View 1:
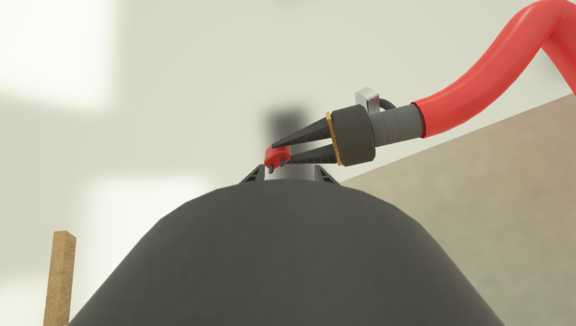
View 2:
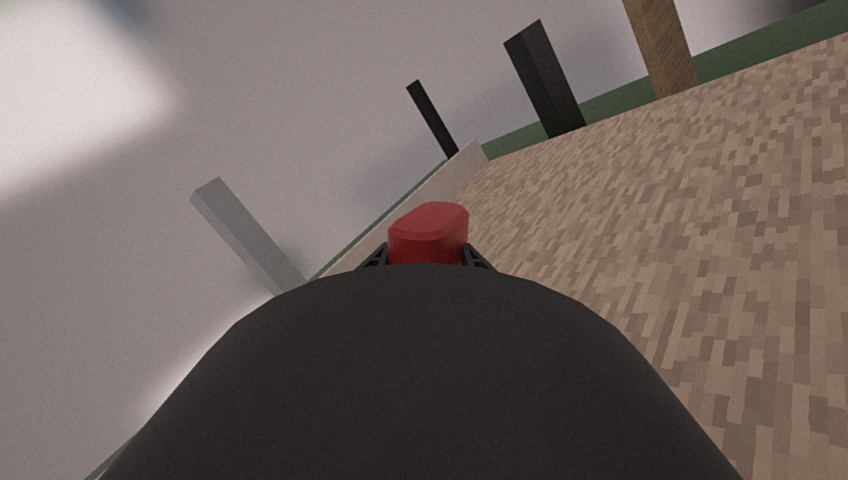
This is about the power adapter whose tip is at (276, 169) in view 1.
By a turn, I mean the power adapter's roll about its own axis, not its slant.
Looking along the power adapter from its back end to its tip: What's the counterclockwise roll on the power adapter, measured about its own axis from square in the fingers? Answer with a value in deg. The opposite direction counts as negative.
-23.5

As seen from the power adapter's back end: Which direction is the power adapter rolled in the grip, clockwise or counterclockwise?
Clockwise

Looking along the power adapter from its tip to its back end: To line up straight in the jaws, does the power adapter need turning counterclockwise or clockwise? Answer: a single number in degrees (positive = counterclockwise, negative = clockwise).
-23.5

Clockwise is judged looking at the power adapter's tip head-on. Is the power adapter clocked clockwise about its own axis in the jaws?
No
